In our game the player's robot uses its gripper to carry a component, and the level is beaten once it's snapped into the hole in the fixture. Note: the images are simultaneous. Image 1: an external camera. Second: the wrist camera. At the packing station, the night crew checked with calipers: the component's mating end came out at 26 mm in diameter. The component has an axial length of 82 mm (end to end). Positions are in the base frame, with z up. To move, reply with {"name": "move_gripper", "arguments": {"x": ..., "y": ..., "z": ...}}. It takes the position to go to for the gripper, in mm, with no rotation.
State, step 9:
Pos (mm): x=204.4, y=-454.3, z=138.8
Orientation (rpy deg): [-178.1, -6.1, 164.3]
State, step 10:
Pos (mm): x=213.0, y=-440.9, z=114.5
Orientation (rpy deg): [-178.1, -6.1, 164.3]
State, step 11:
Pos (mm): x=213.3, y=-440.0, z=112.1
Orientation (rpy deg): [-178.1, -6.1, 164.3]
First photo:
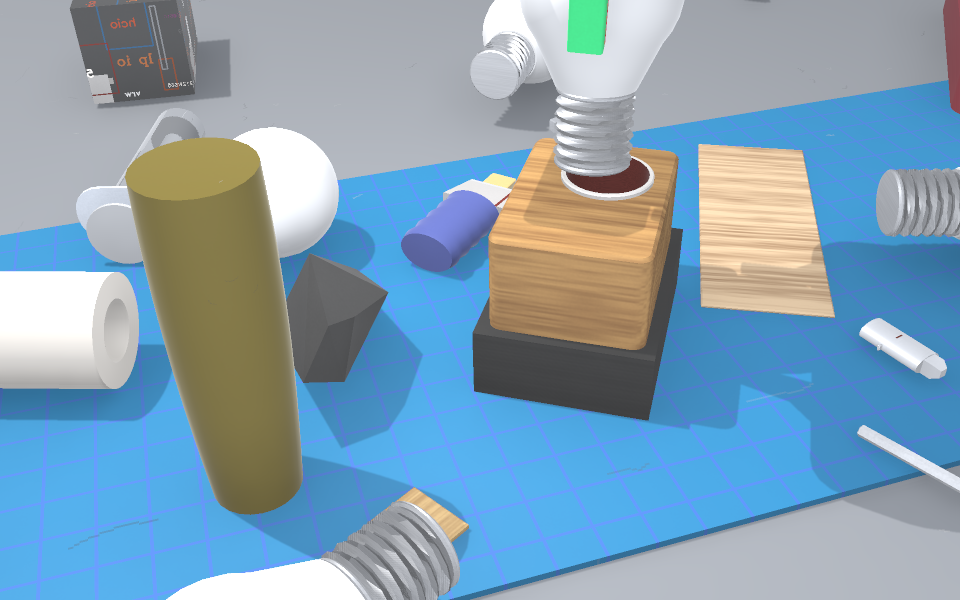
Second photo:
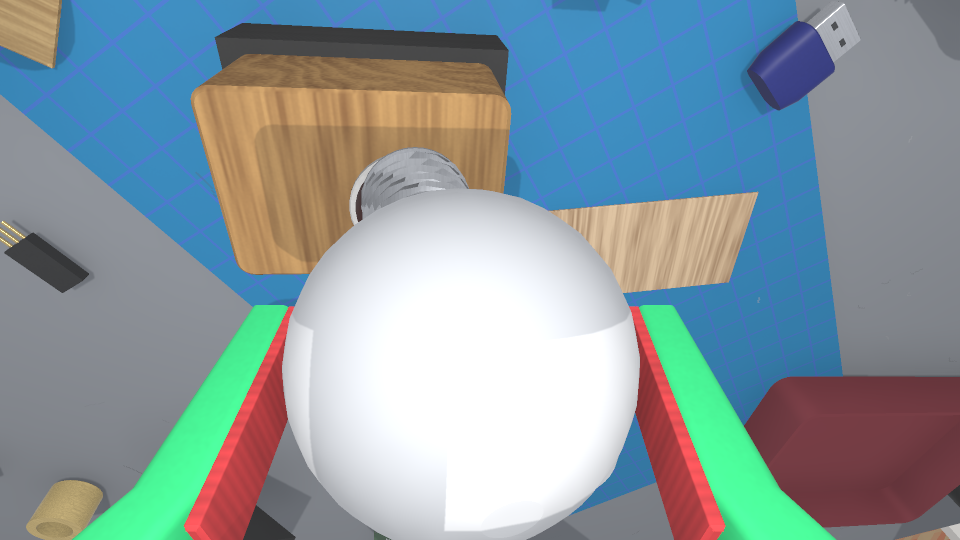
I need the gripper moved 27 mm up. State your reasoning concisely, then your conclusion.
Now at x=213.3, y=-440.0, z=112.1
Move by x=0.0, y=0.0, z=27.0
x: 213.3 + 0.0 = 213.3
y: -440.0 + 0.0 = -440.0
z: 112.1 + 27.0 = 139.1
So: {"name": "move_gripper", "arguments": {"x": 213.3, "y": -440.0, "z": 139.1}}
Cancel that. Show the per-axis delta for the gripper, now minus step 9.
x=8.9, y=14.3, z=-26.7
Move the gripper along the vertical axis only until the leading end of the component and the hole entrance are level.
{"name": "move_gripper", "arguments": {"x": 213.3, "y": -440.0, "z": 109.9}}
